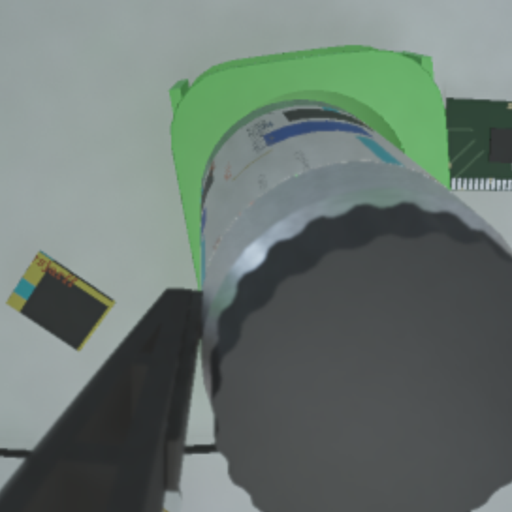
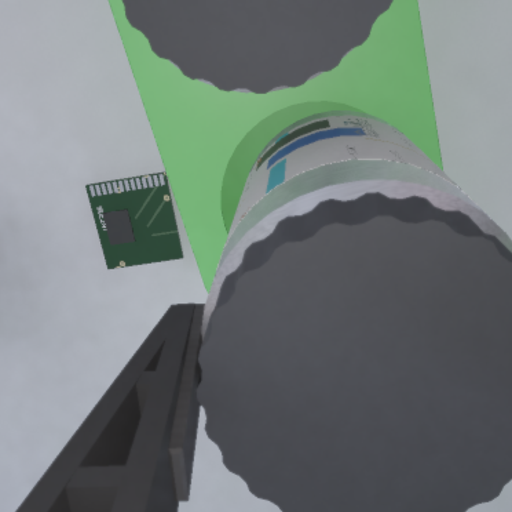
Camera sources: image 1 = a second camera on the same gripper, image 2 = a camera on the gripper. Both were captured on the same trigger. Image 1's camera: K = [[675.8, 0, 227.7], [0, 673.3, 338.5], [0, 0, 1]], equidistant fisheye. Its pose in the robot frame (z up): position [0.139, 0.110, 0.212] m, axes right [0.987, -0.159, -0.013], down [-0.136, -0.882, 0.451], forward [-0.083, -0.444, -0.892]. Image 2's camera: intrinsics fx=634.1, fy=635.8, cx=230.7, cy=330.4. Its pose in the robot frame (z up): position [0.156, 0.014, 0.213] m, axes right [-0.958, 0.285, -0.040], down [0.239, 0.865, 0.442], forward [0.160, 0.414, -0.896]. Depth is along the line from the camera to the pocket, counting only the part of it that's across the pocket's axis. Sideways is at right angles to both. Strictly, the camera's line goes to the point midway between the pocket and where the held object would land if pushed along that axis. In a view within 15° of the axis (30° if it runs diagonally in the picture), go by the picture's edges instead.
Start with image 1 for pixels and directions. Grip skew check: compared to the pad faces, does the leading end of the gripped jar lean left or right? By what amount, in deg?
3.8° left

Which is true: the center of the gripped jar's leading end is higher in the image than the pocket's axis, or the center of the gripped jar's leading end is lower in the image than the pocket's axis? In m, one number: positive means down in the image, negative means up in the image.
0.000

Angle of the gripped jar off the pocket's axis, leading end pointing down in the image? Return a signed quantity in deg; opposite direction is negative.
-1.4

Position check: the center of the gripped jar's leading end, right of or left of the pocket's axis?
left

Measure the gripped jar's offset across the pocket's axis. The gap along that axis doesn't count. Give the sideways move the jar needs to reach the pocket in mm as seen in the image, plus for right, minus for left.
+5 mm

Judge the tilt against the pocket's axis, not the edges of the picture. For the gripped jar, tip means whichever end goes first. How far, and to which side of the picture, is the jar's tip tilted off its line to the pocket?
2.9° to the left

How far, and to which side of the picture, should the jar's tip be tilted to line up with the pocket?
2.9° to the right

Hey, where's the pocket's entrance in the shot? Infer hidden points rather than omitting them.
(313, 188)

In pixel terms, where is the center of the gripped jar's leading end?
(298, 194)

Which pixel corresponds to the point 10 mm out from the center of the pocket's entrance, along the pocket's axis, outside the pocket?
(317, 197)

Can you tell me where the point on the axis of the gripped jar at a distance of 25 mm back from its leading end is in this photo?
(313, 224)

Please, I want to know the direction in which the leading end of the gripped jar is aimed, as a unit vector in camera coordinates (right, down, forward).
[-0.04, -0.47, 0.88]

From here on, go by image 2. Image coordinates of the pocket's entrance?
(314, 200)

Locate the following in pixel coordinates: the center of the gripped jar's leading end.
(335, 207)

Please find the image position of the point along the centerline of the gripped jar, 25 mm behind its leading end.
(341, 233)

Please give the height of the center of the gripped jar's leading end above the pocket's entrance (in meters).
0.008

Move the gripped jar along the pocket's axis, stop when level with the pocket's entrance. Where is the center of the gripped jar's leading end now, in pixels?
(332, 199)

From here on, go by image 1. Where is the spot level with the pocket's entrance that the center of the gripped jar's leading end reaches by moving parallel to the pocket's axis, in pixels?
(295, 186)
